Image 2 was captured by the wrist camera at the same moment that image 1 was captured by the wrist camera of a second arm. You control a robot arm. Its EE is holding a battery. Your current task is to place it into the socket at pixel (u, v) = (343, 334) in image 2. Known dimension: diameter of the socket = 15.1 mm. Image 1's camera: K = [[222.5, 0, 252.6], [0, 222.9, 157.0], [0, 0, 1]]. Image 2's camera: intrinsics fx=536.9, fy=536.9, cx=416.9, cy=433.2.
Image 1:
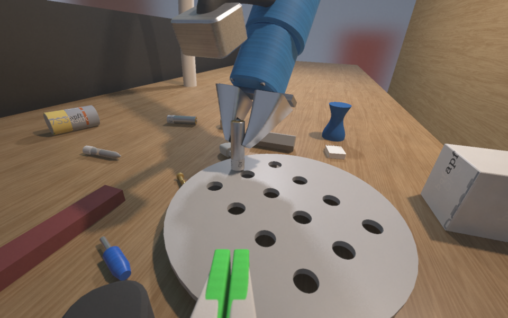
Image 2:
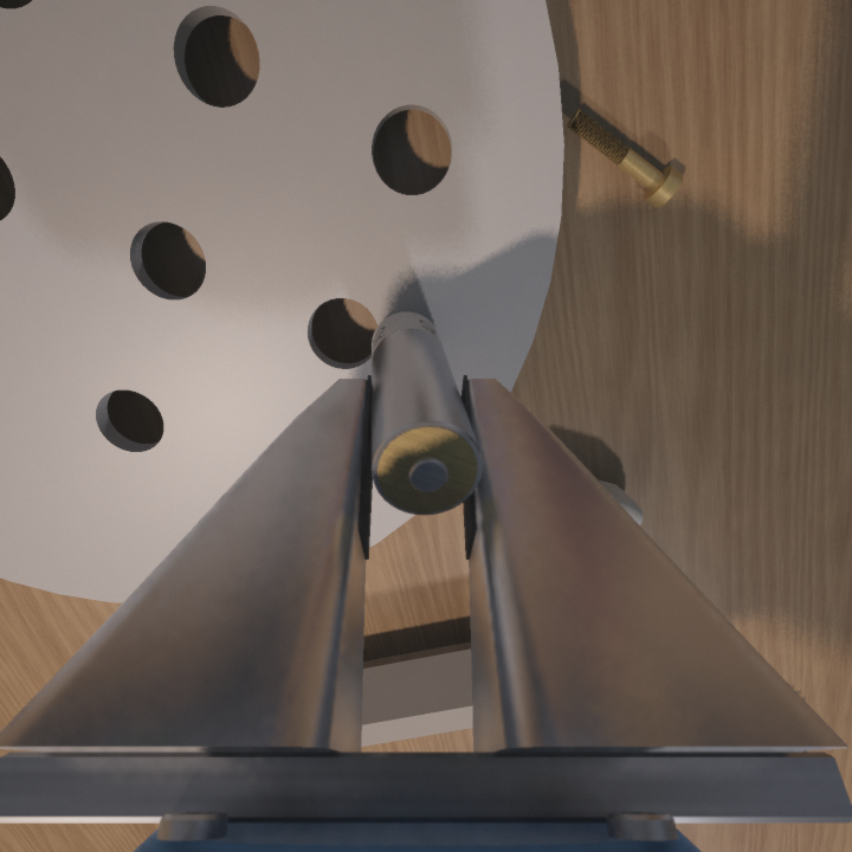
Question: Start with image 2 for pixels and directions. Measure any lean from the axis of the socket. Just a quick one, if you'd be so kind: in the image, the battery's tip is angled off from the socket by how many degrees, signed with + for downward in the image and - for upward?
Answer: -6°
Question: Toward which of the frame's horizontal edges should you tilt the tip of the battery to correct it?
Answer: Toward the bottom edge
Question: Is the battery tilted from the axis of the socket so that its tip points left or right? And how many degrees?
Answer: Left, 4 degrees
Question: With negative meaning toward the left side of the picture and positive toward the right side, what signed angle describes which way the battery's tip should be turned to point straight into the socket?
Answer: +4°
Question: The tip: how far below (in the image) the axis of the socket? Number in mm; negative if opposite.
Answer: 2
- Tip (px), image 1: (237, 168)
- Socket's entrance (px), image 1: (247, 174)
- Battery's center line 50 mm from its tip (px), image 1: (237, 121)
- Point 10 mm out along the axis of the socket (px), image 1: (247, 165)
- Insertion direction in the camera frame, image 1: [-0.04, 0.88, 0.47]
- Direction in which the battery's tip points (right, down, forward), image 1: [-0.03, 0.93, 0.35]
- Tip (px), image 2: (405, 344)
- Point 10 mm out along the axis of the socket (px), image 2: (336, 345)
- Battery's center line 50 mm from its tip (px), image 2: (427, 471)
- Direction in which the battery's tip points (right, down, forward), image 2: [-0.08, -0.47, 0.88]
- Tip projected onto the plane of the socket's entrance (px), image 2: (406, 342)
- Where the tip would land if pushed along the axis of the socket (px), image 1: (237, 169)
